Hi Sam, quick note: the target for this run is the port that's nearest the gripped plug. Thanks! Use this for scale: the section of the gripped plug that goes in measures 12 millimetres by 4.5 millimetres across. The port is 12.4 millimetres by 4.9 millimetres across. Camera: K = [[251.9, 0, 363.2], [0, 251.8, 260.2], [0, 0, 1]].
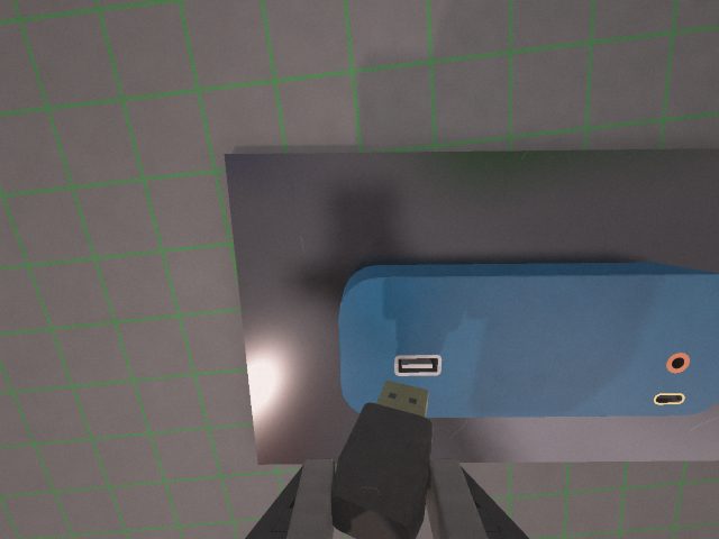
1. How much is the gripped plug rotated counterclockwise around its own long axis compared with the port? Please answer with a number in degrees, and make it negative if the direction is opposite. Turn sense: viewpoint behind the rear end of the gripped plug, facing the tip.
-1

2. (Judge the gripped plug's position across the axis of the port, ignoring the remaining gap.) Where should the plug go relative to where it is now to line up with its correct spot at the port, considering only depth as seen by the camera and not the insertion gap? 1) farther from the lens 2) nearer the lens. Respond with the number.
2

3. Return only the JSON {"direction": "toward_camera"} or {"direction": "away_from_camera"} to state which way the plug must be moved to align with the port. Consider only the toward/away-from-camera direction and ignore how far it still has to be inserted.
{"direction": "toward_camera"}
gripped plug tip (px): [406, 391]
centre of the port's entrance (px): [418, 365]
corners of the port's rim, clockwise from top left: [398, 358], [438, 358], [437, 372], [398, 372]
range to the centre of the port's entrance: 8.7 cm
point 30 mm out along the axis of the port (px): [450, 456]
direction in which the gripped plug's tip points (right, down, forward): [0.35, -0.19, 0.92]
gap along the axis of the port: 8.6 mm
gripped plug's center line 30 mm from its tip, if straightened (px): [437, 518]
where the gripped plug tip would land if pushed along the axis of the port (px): [401, 372]
